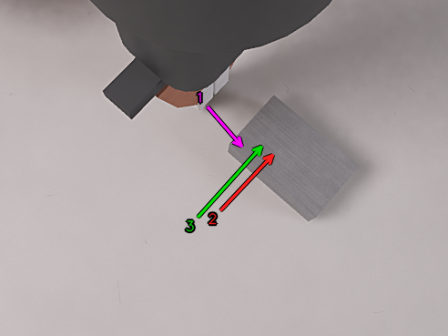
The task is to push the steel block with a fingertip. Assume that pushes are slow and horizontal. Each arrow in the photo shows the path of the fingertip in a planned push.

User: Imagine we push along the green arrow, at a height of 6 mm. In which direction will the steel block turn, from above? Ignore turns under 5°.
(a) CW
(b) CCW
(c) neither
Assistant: a
